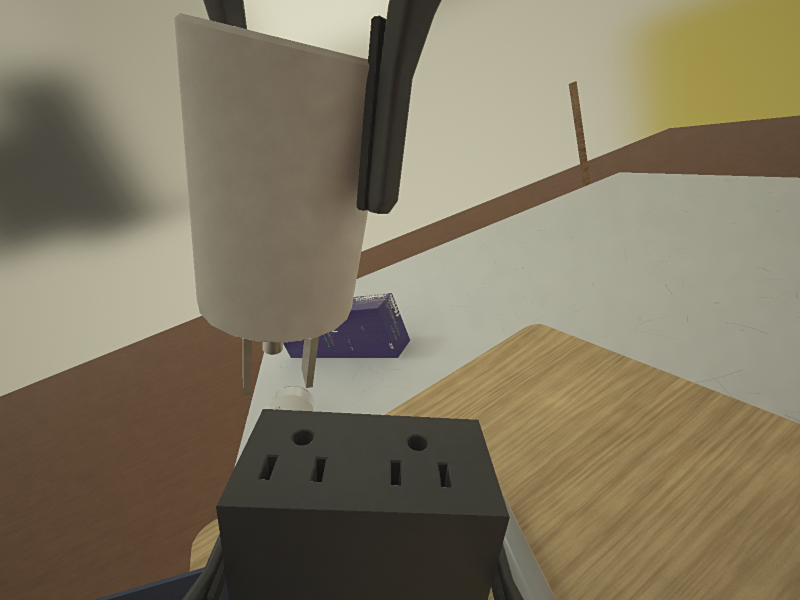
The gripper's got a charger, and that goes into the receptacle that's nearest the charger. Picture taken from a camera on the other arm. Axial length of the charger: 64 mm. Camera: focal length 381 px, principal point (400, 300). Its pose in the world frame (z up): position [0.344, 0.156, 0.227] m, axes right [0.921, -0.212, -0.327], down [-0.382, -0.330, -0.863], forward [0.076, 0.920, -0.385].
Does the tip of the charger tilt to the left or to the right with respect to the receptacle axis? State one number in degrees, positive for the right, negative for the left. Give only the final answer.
-4
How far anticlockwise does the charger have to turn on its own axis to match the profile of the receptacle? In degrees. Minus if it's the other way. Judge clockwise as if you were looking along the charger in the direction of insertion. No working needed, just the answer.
-21
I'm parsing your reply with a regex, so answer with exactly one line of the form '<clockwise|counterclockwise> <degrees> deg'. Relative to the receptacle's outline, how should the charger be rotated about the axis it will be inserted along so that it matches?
clockwise 21 deg
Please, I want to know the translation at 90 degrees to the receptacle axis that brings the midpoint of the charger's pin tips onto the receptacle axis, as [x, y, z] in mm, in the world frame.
[4.3, 1.6, -1.8]
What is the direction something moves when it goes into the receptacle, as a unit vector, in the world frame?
[-0.40, 0.06, -0.91]
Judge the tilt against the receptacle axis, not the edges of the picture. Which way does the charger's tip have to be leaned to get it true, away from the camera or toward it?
Toward
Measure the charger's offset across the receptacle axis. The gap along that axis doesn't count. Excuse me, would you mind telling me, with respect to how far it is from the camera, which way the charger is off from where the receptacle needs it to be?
Too near the camera
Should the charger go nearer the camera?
No
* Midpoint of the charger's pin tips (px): (275, 366)
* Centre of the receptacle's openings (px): (298, 452)
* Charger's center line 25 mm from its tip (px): (280, 272)
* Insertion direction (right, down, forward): [-0.08, 0.92, 0.38]
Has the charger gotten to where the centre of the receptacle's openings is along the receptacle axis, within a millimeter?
No
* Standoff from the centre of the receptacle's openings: 28.0 mm
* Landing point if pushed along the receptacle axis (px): (279, 459)
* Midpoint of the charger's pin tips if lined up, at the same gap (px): (296, 361)
